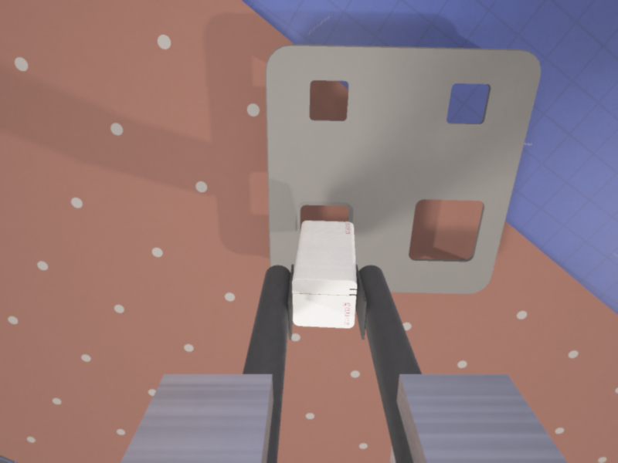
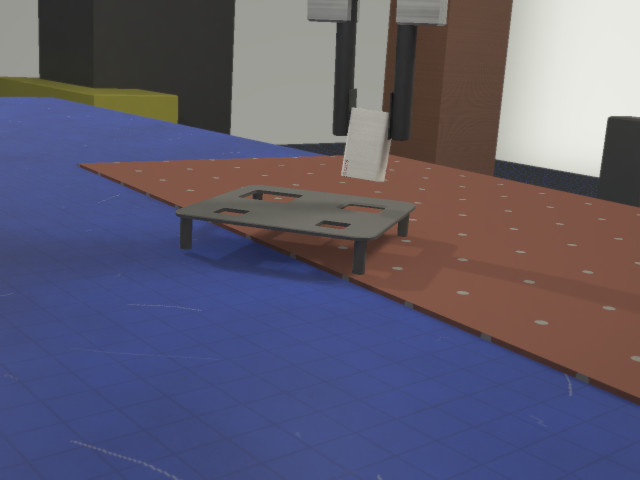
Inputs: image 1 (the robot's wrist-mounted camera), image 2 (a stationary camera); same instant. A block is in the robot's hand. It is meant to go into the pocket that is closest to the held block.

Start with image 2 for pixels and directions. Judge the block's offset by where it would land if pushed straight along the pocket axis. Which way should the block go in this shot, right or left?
It should go right.
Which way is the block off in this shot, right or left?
It's off to the left.
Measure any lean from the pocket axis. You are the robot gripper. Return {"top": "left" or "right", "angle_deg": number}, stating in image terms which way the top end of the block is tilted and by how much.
{"top": "right", "angle_deg": 4.9}
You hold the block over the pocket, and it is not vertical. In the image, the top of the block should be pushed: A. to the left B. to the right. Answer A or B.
A
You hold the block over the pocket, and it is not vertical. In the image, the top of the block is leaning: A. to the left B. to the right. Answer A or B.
B
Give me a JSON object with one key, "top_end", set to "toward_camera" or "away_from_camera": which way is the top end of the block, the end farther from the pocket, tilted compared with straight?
{"top_end": "away_from_camera"}
